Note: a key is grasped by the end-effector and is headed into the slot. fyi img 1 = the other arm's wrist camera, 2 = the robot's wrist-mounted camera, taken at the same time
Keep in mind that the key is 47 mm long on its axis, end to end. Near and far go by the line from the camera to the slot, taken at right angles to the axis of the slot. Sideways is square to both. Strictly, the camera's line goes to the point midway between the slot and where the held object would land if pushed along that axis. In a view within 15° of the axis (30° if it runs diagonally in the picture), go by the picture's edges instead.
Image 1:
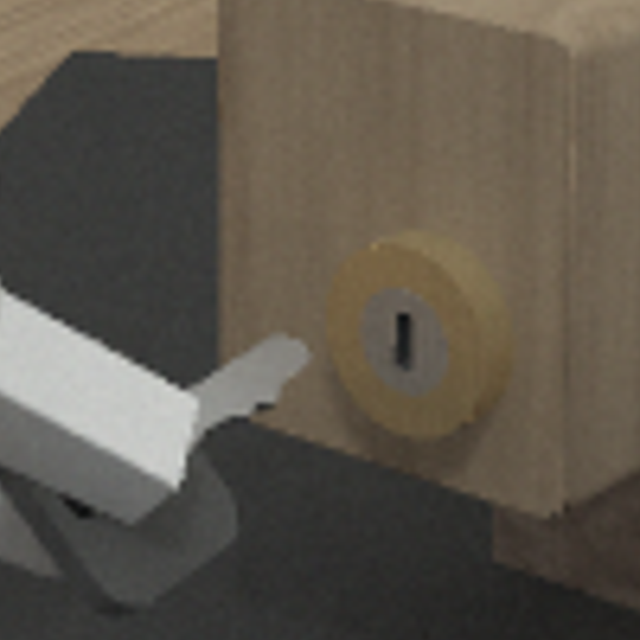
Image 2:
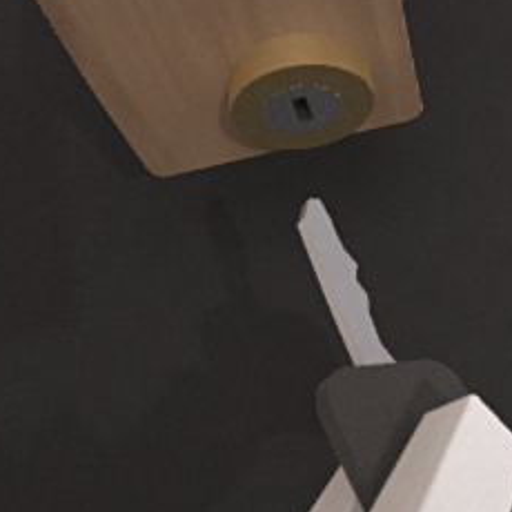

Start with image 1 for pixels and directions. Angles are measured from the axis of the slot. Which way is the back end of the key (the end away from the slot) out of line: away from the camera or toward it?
Toward it

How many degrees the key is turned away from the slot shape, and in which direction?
41° counterclockwise

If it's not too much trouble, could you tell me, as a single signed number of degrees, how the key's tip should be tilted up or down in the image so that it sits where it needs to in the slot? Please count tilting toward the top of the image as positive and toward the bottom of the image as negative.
-6°

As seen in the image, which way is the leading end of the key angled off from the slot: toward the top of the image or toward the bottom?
top

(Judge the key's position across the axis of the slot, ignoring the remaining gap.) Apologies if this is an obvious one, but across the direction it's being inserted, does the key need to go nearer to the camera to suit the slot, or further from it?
further

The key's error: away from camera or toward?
Toward the camera.

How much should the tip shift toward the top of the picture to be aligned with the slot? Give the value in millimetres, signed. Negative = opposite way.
-3
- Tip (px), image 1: (301, 352)
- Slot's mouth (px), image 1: (403, 341)
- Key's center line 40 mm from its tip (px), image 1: (85, 495)
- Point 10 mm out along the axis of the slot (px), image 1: (344, 369)
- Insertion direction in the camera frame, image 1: [0.61, -0.28, 0.74]
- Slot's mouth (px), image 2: (302, 109)
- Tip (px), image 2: (311, 203)
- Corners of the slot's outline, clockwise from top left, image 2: (290, 99), (305, 96), (314, 119), (300, 122)
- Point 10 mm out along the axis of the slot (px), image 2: (312, 171)
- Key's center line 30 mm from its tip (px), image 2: (400, 410)
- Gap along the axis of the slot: 17 mm
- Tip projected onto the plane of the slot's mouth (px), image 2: (294, 95)
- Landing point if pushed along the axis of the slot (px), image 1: (401, 307)
